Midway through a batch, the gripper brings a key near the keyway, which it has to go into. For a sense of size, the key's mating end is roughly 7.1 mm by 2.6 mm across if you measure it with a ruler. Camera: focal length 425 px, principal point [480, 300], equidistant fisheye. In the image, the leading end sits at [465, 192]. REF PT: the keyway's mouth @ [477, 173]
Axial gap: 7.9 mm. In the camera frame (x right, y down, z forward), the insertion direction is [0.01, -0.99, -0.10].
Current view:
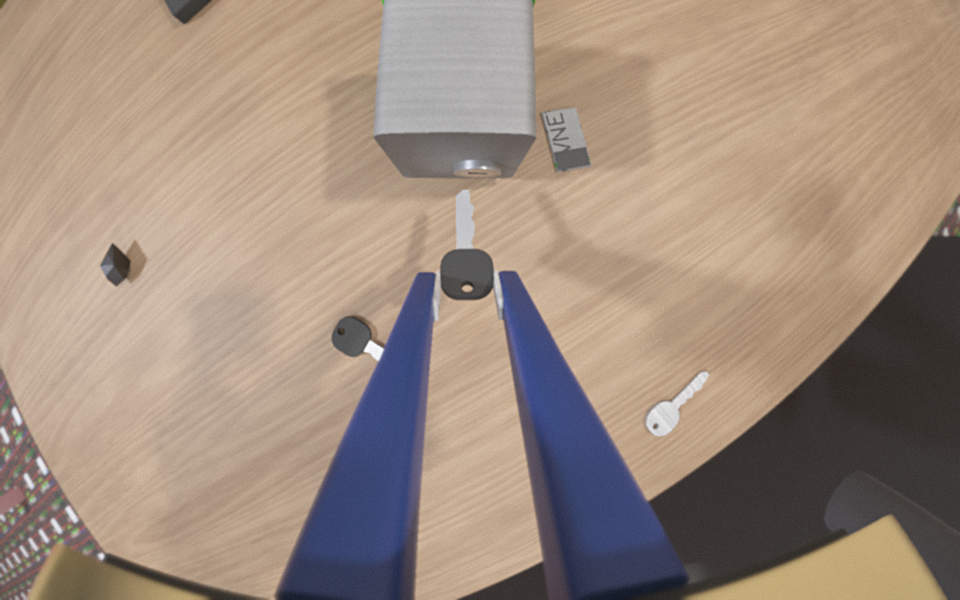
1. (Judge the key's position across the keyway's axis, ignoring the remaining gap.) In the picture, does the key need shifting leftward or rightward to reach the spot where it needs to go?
It needs shifting rightward.

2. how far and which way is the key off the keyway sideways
4.5 mm left

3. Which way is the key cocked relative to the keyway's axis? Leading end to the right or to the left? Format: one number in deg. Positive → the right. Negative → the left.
-1.7

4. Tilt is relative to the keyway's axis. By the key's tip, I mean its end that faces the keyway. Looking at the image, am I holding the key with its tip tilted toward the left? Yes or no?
Yes

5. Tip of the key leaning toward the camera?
No
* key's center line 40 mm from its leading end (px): [467, 286]
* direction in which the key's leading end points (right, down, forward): [-0.03, -0.91, 0.41]
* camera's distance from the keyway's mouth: 16.7 cm
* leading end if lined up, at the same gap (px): [477, 193]
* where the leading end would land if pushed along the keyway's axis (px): [465, 172]
